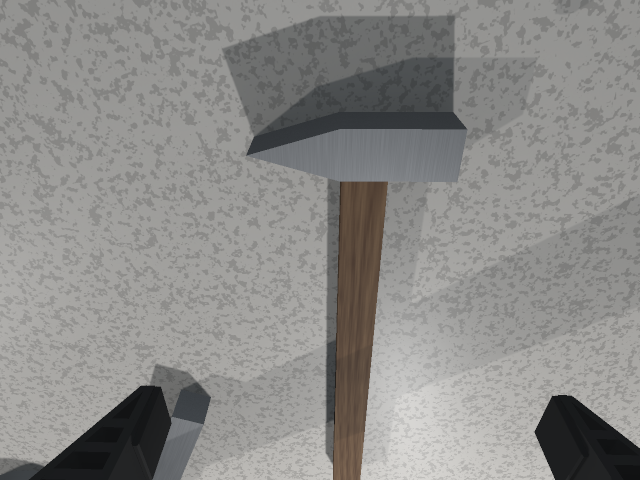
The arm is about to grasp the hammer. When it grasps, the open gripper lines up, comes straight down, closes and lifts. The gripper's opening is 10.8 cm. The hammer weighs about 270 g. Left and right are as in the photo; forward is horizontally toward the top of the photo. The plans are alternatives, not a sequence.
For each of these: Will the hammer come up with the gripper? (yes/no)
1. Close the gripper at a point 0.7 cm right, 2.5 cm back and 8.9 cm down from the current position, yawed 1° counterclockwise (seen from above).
yes
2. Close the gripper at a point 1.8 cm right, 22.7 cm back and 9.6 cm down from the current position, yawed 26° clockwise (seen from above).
no
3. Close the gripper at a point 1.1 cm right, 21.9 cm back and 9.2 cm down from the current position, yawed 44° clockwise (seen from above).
no
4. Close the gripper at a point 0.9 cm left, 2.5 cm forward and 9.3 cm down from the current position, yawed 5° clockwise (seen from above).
yes
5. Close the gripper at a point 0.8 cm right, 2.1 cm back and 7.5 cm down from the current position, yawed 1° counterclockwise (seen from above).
no
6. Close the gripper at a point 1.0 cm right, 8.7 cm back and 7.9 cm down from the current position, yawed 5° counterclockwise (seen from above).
no
